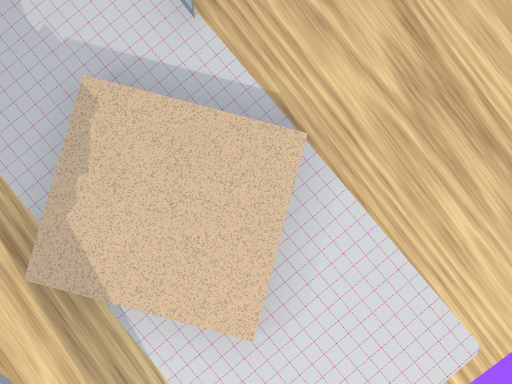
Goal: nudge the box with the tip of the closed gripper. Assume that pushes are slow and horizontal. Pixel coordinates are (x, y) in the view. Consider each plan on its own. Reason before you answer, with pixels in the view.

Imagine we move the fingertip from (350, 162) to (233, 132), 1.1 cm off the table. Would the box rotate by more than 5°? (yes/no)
Center of mass: (169, 206)
Looking along the push, its line passes 7.2 cm right of the center of mass.
Pushing on the right turns it counterclockwise.
Answer: yes

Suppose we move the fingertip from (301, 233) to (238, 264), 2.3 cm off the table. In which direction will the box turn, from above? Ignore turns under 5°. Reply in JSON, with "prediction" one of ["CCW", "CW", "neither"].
Center of mass: (169, 206)
Looking along the push, its line passes 6.6 cm left of the center of mass.
Pushing on the left turns it clockwise.
Answer: {"prediction": "CW"}

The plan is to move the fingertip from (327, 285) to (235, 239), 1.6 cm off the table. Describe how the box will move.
Center of mass: (169, 206)
The line of the push goes through the center of mass.
That leaves almost no lever to turn it.
Answer: It slides along with almost no turn.

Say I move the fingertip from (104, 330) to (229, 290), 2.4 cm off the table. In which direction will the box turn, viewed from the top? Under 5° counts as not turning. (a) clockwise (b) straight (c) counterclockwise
Center of mass: (169, 206)
Looking along the push, its line passes 7.7 cm right of the center of mass.
Pushing on the right turns it counterclockwise.
Answer: c
